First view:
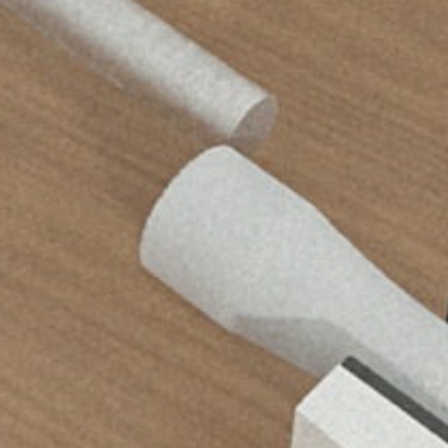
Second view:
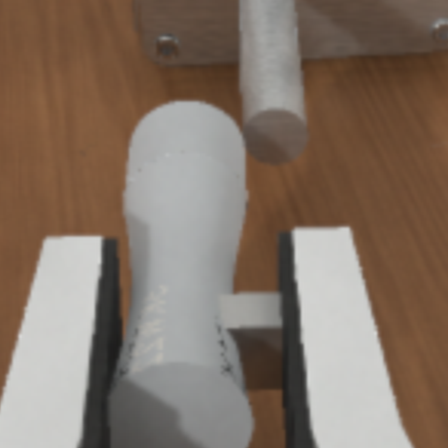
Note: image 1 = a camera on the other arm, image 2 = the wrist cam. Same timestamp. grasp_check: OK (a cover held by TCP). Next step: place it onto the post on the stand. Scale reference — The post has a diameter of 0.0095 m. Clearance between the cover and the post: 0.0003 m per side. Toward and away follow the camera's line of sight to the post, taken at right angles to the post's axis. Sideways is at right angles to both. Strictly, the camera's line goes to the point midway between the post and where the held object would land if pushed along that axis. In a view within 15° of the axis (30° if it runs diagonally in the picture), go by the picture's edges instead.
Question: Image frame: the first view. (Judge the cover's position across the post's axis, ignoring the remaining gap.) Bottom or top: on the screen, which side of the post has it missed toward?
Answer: bottom

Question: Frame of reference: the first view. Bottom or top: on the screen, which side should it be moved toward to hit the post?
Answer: top

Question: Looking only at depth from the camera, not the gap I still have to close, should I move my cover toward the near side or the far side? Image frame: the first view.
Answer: Toward the far side.
